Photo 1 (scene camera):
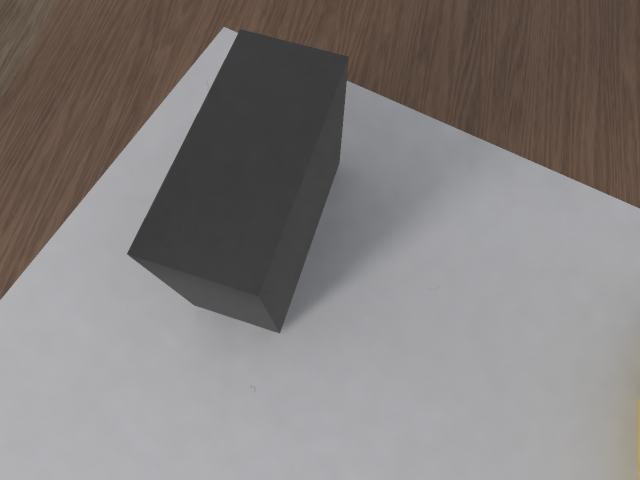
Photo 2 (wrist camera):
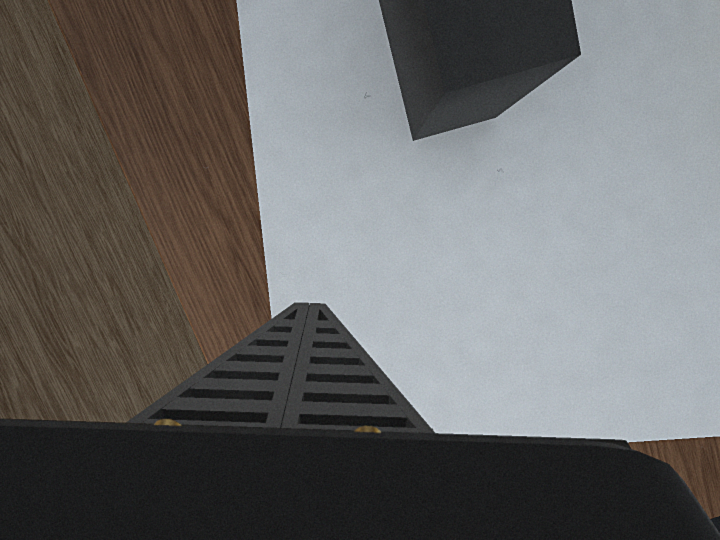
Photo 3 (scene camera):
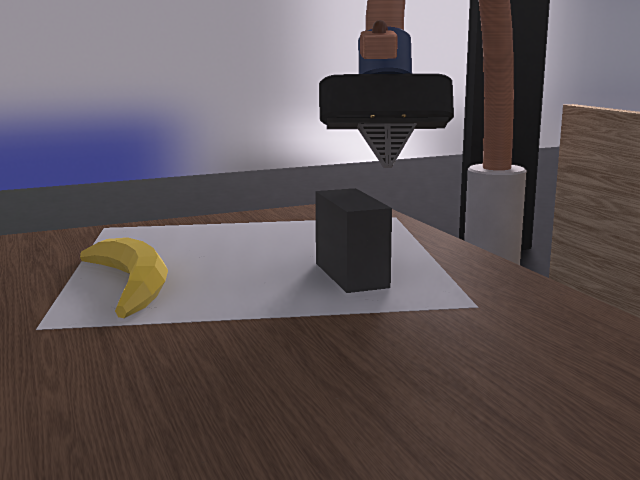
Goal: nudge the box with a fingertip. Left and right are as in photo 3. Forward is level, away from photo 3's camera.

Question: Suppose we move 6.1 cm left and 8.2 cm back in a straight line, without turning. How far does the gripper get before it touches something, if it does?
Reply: All the way
